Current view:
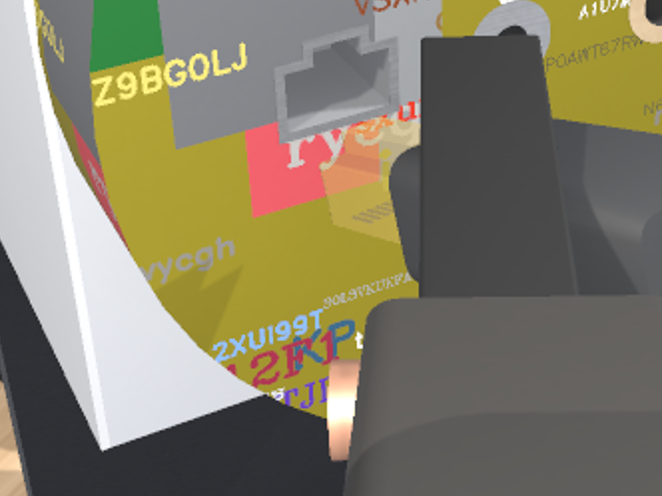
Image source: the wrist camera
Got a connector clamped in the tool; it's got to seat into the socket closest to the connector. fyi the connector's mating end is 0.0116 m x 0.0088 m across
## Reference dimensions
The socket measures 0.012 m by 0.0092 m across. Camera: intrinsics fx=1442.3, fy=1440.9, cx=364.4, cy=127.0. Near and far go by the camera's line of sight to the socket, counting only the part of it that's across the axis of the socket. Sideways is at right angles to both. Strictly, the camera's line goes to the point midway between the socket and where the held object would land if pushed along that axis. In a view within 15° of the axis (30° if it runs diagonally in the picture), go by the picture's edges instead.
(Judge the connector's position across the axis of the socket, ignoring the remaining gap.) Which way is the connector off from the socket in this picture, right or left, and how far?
Left, 3.7 mm
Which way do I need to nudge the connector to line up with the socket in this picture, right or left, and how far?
Right, 3.7 mm
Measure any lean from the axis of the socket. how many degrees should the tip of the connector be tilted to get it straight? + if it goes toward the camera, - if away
+9°
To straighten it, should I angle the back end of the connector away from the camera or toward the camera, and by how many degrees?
Away from the camera, 9 degrees
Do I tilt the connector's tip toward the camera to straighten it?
Yes.
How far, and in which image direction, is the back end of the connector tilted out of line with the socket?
19° to the right
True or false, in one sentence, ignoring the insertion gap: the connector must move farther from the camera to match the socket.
False, it must not move farther from the camera.
